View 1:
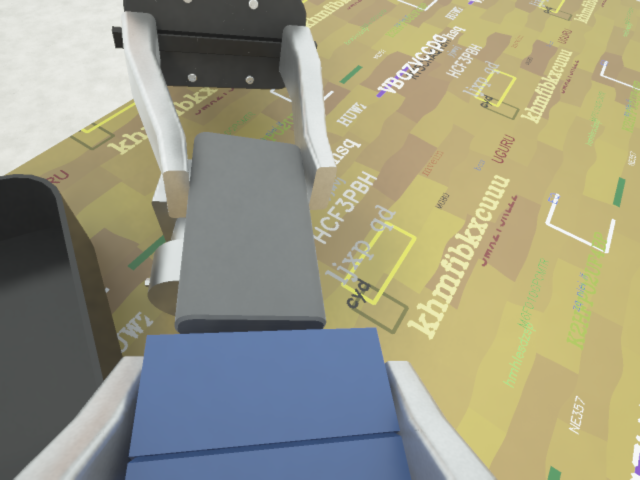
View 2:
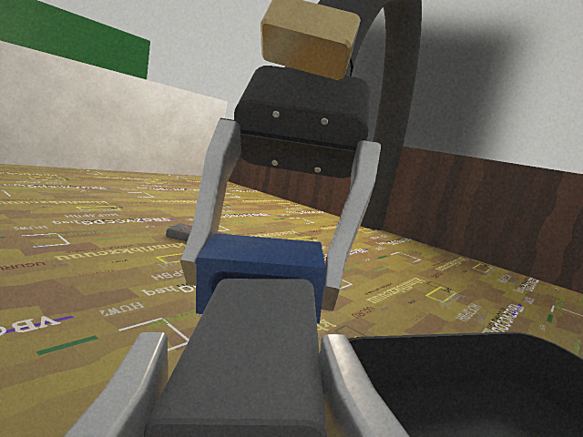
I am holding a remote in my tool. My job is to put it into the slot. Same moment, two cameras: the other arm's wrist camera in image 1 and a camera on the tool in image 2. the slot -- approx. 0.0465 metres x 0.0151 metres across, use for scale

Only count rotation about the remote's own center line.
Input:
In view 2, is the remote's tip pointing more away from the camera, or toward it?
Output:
away

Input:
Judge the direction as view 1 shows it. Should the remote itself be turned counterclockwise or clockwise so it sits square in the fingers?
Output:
counterclockwise

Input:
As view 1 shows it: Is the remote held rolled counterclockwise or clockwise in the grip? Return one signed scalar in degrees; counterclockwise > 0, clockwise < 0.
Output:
-5

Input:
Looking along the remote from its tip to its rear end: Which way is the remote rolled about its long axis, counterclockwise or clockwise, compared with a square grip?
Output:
clockwise
